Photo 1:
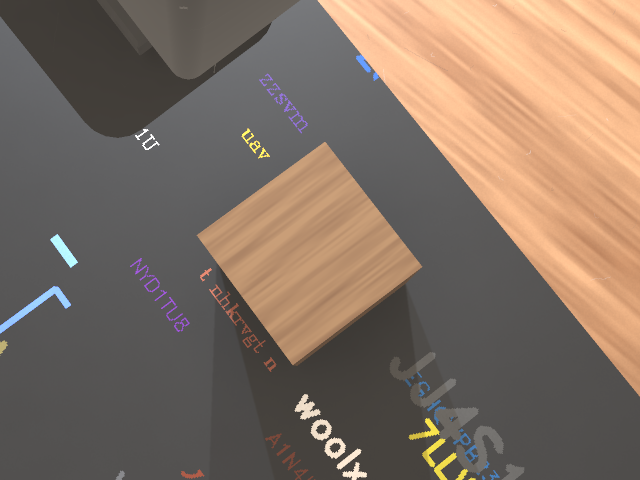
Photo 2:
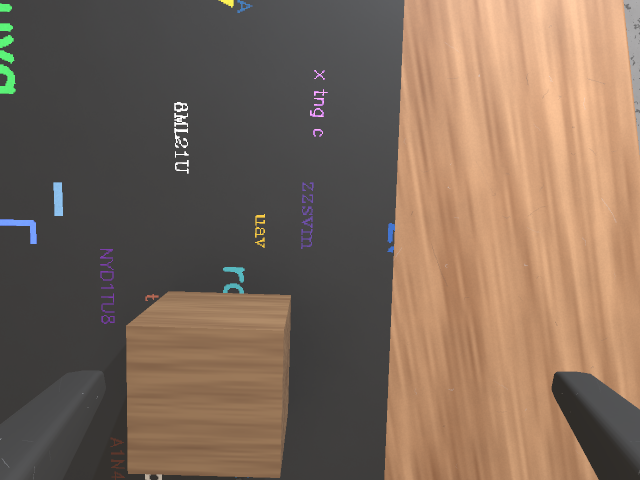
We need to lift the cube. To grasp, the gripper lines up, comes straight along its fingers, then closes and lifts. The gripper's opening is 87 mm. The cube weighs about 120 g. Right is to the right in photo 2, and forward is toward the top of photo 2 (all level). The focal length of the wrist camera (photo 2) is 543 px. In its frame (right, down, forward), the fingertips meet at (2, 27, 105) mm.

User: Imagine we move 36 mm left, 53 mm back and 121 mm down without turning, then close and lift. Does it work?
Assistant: Yes.

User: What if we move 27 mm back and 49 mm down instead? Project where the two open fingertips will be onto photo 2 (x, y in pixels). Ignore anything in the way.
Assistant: (175, 406) and (474, 406)

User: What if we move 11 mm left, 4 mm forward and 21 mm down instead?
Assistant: (90, 327) and (466, 328)

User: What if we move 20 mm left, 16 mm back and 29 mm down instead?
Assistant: (74, 398) and (420, 399)
